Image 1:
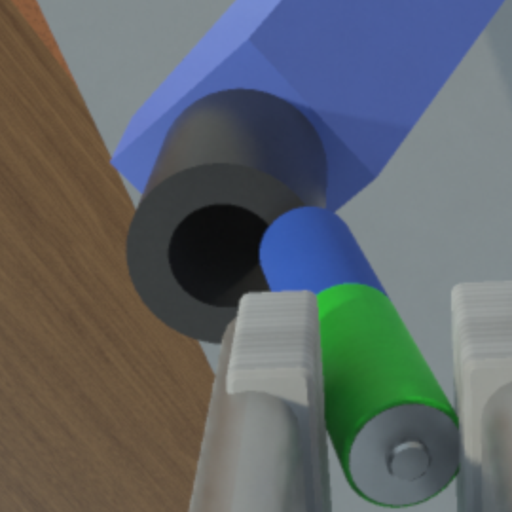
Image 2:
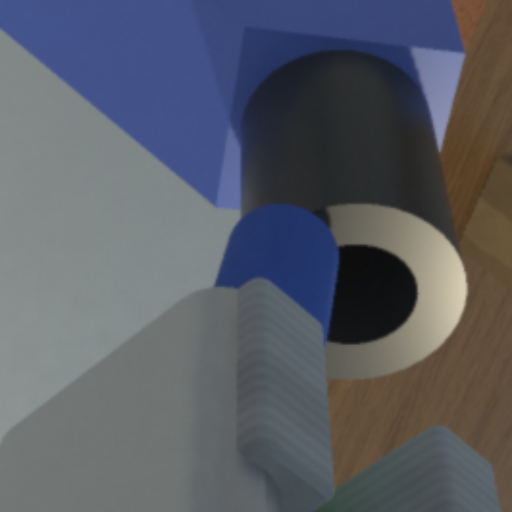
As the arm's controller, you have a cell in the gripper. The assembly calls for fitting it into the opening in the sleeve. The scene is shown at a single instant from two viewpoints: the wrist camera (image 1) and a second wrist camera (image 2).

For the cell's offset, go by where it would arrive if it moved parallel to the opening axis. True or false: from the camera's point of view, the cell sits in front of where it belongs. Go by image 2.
True
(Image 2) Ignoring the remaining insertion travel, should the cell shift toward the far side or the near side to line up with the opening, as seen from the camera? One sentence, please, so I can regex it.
It should shift toward the far side.
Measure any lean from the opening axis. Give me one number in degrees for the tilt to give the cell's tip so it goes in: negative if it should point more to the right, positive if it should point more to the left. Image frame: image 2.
+7°
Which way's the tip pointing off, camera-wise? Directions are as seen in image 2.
Away from the camera.
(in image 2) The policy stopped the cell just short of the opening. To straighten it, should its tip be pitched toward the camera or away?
Its tip should be pitched toward the camera.
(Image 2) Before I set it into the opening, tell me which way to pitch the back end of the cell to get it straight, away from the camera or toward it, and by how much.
Away from the camera by 10°
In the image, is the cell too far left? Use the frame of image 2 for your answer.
Yes
